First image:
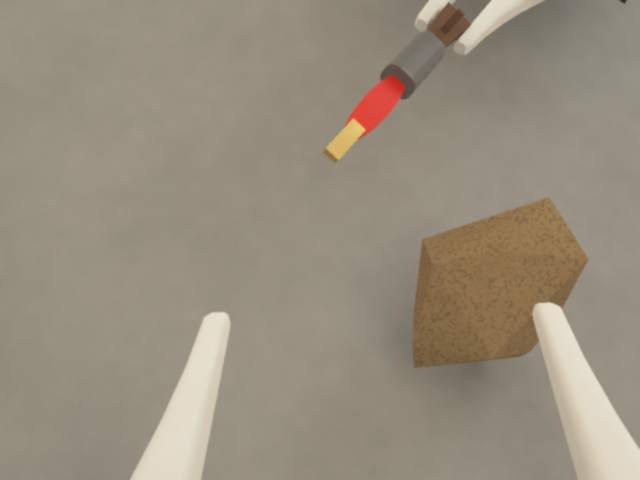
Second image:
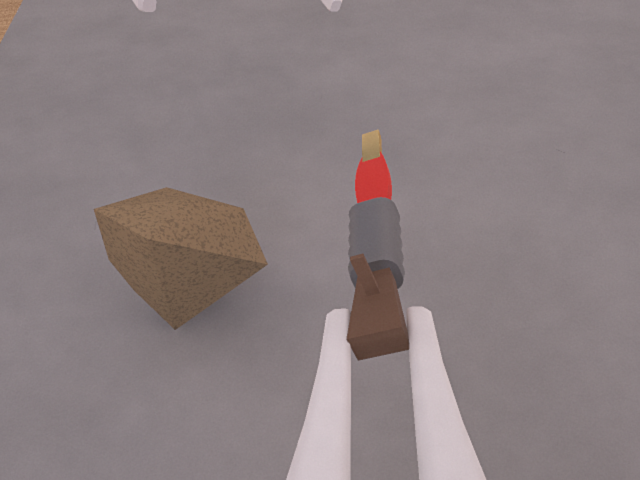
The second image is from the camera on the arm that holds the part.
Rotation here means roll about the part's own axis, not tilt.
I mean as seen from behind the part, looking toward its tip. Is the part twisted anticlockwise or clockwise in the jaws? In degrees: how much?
Anticlockwise, 16.5°

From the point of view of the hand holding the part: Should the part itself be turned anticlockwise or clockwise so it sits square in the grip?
Clockwise

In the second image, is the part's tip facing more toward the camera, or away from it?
Away

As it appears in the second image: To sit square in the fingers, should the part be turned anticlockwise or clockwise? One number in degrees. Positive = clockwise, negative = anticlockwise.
16.5
